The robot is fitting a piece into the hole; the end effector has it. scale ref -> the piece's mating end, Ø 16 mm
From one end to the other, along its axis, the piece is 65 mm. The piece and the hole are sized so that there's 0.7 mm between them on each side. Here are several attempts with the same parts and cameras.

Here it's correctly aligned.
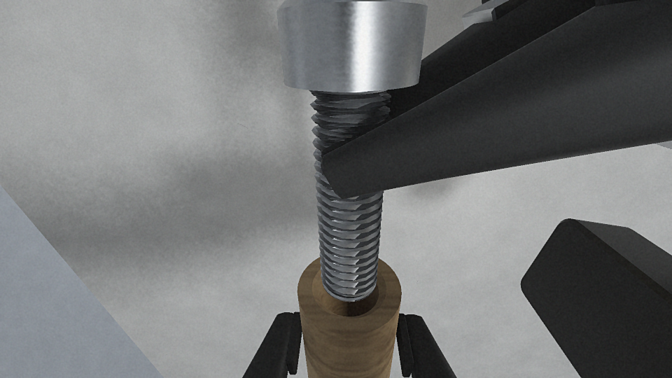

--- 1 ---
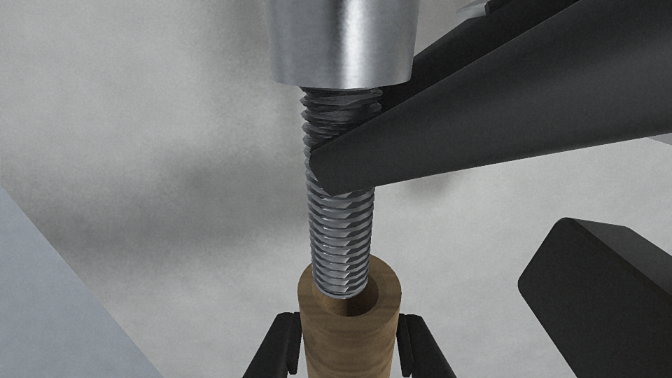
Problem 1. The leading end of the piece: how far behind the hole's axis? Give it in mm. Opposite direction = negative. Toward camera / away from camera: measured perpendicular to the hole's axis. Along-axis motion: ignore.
0.1

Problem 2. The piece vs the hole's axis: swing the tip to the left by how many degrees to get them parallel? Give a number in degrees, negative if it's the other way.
-1

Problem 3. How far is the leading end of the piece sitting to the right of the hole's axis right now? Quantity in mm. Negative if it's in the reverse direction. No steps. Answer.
-2.4

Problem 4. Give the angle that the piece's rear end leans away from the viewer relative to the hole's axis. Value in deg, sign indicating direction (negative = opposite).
-1
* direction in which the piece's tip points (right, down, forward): [0.01, 0.86, 0.50]
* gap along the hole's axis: 3.2 mm

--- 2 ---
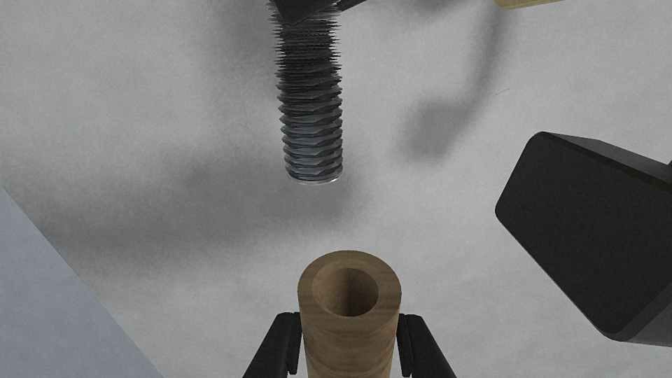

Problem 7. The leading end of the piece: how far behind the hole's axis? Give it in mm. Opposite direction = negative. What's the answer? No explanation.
13.1

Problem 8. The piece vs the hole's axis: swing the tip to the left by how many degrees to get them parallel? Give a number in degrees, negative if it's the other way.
0

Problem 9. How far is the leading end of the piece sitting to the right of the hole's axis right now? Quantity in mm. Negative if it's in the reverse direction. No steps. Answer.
-8.7

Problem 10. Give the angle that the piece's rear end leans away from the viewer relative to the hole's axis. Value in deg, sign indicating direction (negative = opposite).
0
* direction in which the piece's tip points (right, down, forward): [0.02, 0.88, 0.48]
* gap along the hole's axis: 29.8 mm

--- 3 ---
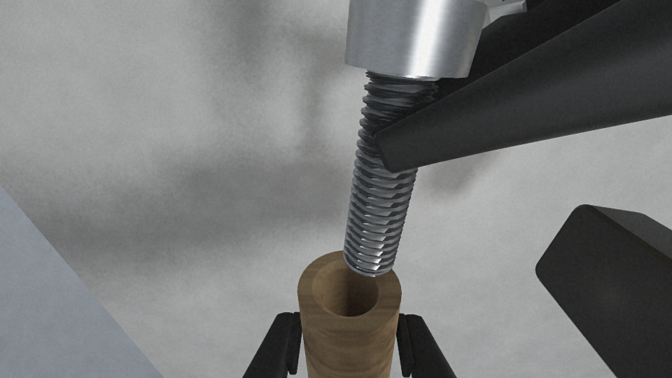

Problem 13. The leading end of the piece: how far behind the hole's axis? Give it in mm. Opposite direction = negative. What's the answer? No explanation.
7.4

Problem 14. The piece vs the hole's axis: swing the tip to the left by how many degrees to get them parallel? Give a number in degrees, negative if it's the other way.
-6

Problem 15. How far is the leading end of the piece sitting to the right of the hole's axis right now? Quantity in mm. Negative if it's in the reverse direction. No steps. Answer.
5.4

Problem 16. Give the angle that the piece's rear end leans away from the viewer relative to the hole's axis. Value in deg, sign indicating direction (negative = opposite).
0
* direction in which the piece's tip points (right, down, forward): [-0.08, 0.87, 0.49]
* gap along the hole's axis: 3.9 mm

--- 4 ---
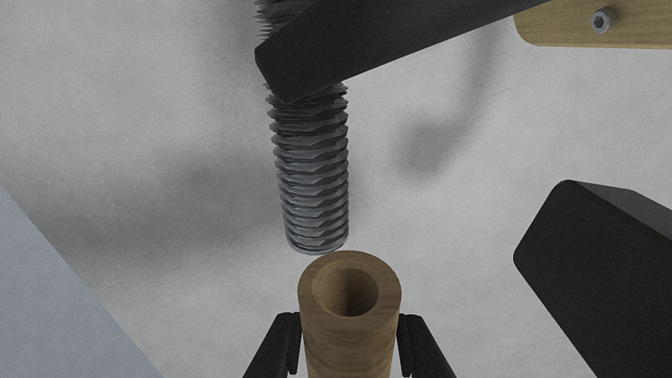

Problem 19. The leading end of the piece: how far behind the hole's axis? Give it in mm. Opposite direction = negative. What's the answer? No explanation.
-0.7

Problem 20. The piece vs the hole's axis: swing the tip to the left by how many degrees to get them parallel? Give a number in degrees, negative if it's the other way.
1

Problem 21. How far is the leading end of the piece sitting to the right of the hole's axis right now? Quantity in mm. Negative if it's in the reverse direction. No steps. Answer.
-8.0

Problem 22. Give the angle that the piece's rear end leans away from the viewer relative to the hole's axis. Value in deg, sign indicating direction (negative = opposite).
0
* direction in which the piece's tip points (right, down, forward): [0.03, 0.88, 0.48]
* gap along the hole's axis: 19.1 mm

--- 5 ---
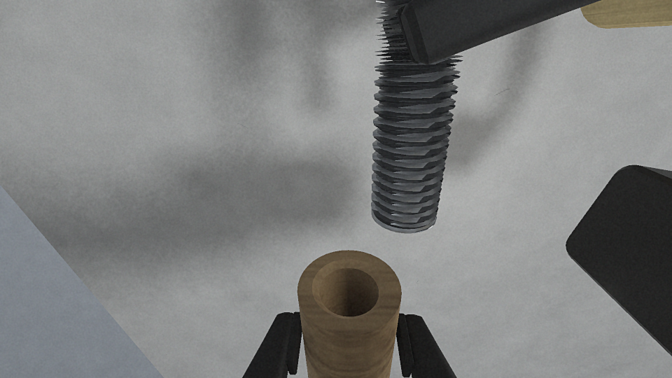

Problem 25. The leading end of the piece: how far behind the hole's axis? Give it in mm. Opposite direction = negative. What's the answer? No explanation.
2.4

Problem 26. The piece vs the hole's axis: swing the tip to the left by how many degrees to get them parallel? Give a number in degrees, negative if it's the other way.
1

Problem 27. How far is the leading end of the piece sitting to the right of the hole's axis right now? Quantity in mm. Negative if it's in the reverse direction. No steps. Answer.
12.8

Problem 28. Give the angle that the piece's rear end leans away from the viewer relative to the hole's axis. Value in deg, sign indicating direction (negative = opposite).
0
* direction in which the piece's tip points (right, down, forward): [0.04, 0.88, 0.48]
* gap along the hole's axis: 24.0 mm

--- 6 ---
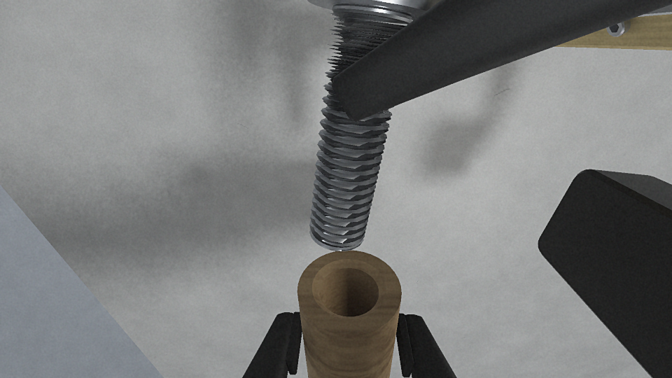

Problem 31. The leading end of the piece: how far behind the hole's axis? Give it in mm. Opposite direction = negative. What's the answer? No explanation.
5.7

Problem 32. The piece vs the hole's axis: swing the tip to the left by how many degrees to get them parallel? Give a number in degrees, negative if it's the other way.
-8

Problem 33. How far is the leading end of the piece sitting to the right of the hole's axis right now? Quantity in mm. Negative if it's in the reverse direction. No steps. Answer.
-3.4

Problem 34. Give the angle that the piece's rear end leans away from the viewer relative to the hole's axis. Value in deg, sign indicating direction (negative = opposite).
1
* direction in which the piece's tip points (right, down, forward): [-0.13, 0.87, 0.47]
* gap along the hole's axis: 14.2 mm
